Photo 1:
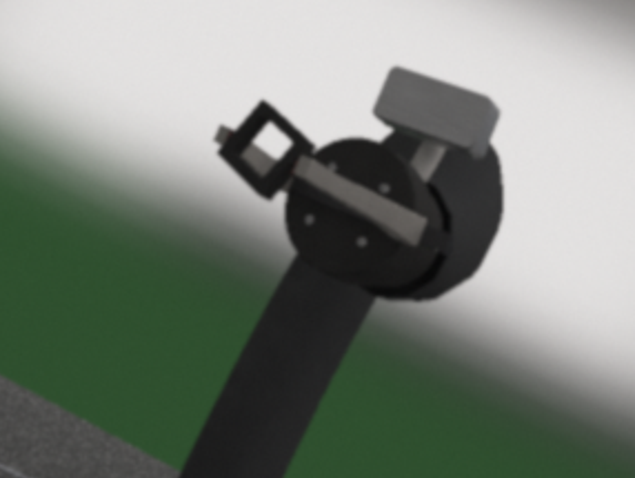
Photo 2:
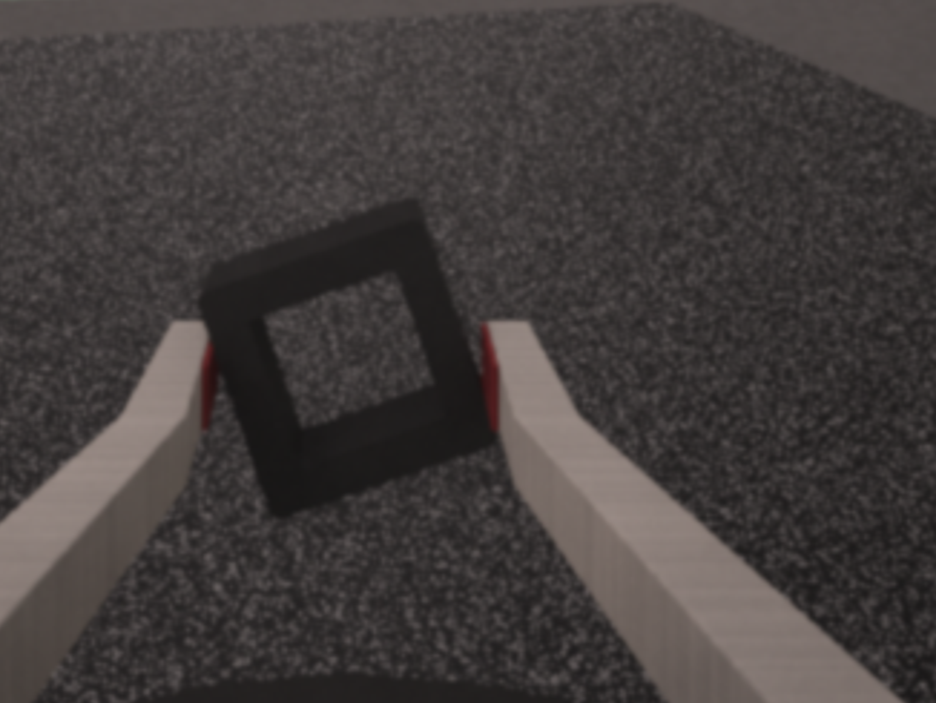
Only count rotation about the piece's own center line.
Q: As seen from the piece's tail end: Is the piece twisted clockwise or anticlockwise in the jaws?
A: anticlockwise
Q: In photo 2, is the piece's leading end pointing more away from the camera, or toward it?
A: away
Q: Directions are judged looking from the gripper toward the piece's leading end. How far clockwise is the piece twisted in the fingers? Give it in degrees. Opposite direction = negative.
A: -19
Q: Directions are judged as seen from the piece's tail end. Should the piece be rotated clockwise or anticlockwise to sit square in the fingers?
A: clockwise
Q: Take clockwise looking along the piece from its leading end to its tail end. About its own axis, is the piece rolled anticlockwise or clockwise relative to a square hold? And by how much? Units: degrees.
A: clockwise, 19°
